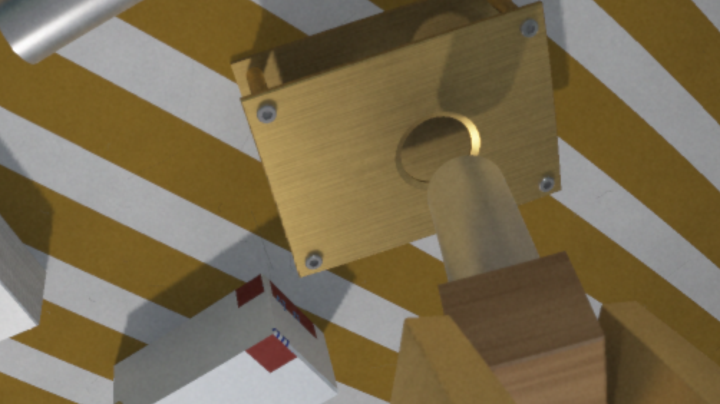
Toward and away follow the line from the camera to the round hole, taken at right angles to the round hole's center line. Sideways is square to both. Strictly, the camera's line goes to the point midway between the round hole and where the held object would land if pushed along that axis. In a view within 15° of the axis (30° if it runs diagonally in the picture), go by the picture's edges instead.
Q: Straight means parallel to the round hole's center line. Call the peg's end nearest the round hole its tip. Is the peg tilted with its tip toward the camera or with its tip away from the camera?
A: It's tilted 10.0° with its tip away from the camera.
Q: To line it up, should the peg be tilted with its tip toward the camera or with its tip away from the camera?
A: Tilt it 10.0° with its tip toward the camera.
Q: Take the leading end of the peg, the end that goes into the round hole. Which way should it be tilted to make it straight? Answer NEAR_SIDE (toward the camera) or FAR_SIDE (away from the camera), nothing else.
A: NEAR_SIDE
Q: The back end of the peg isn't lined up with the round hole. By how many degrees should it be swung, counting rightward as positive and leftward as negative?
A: +5.9°
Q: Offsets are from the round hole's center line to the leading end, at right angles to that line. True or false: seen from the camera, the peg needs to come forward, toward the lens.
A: True
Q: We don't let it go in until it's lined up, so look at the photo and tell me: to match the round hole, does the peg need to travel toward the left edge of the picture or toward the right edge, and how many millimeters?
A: Toward the left edge, 0.9 mm
